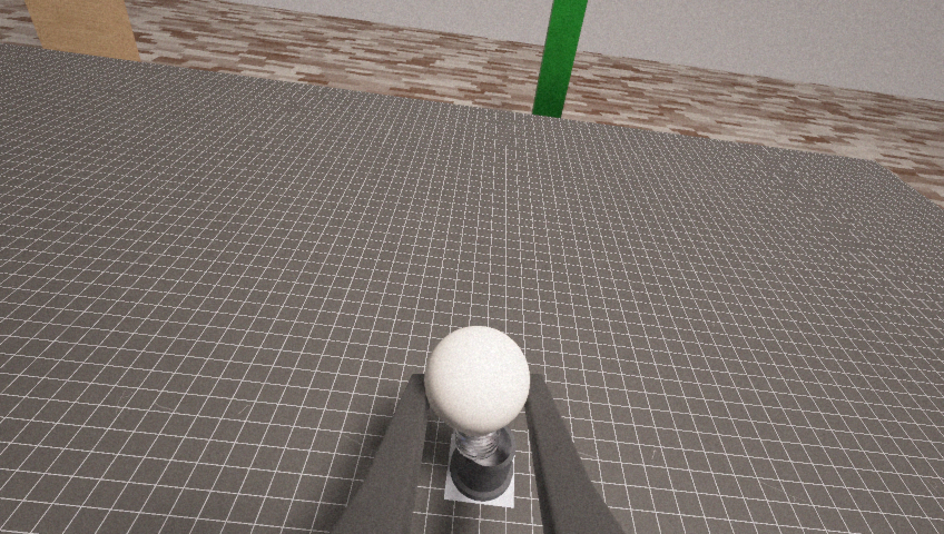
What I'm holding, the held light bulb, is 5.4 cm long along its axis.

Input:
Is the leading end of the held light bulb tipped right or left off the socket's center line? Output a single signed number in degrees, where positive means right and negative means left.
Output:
7
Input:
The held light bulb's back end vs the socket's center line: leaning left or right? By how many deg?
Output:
Left, 7 degrees
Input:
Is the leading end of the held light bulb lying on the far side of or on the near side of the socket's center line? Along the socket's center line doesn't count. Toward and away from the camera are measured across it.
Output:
Near side
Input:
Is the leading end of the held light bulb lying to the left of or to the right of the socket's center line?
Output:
Left
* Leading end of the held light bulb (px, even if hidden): x=477, y=439
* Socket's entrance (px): x=488, y=442
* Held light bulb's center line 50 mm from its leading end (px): x=477, y=353
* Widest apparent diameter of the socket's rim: 49 px
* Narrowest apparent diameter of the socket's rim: 44 px
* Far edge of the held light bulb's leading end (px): x=481, y=420
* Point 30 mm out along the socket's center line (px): x=499, y=399
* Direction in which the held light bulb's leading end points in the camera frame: [0.00, 0.75, 0.66]
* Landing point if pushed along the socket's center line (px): x=475, y=446
